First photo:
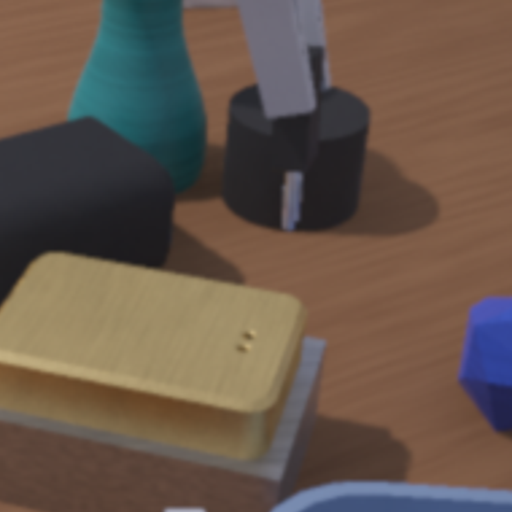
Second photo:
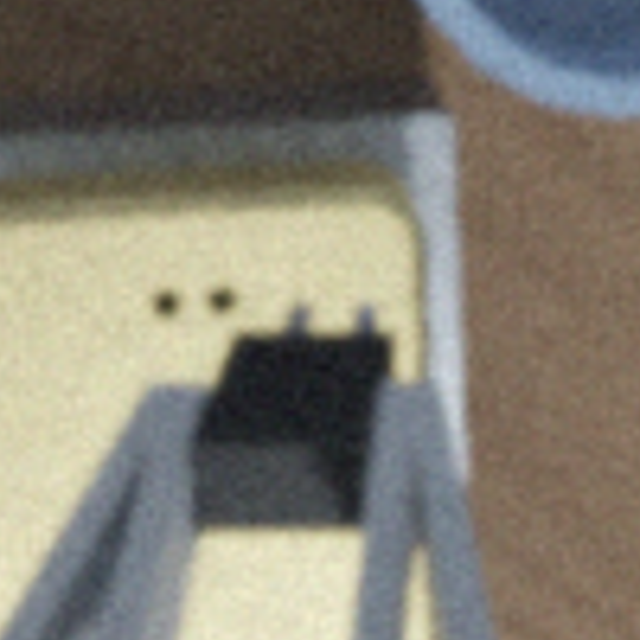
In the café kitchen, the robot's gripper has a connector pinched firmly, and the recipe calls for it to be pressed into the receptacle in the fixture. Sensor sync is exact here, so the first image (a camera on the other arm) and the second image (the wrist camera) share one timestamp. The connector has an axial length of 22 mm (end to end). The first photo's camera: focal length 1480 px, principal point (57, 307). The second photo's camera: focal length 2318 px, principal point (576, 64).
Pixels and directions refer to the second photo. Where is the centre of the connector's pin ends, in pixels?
(333, 313)
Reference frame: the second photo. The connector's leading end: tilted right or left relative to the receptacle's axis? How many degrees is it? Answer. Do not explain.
9.0° right
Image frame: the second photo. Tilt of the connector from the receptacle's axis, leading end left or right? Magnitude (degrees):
9.0° right
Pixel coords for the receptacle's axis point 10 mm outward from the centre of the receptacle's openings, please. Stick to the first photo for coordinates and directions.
(251, 281)
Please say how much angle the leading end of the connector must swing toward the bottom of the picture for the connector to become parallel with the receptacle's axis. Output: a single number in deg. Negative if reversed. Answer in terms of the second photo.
4.2
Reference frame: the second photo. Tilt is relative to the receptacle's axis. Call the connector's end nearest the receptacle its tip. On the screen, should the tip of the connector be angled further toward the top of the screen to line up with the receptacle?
No
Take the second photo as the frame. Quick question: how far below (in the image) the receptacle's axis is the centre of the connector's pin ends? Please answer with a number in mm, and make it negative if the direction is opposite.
-6
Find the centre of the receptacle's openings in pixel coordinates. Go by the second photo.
(194, 302)
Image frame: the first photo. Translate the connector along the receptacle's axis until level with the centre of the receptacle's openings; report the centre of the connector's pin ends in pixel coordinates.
(273, 378)
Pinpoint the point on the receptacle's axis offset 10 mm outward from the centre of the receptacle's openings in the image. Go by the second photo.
(193, 347)
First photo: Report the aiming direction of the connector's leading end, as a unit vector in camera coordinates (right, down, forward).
[0.00, 0.92, 0.39]
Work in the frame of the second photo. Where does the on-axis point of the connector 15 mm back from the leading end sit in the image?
(301, 423)
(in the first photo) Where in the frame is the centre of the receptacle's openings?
(245, 341)
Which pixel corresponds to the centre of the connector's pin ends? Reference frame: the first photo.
(290, 223)
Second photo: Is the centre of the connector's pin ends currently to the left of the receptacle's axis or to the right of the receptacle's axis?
Right
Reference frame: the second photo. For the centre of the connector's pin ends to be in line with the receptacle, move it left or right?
Left
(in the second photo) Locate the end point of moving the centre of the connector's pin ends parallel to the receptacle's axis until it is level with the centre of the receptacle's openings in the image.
(312, 209)
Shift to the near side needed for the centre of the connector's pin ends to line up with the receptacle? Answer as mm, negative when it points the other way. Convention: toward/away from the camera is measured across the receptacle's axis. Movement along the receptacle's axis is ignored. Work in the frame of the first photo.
-8
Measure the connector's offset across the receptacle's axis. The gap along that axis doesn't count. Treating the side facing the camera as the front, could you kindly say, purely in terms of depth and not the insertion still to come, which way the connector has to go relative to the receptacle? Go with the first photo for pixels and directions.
Toward the back
